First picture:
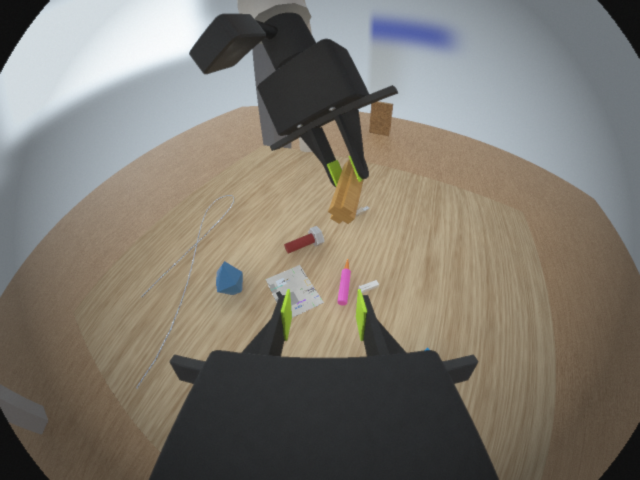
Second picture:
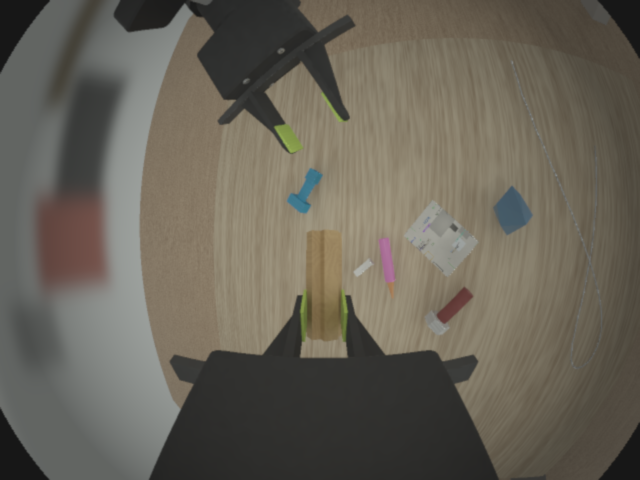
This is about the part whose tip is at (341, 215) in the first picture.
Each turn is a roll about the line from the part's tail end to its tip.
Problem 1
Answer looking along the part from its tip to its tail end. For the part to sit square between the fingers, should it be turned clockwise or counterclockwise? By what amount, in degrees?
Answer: 26° clockwise
